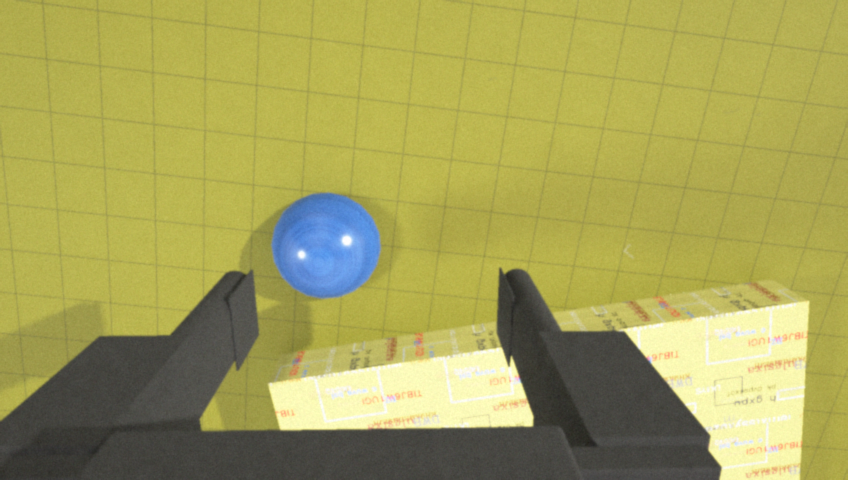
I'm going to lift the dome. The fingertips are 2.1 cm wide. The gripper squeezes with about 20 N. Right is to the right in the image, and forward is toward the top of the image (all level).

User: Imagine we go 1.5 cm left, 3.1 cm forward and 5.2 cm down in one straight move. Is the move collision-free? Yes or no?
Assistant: Yes
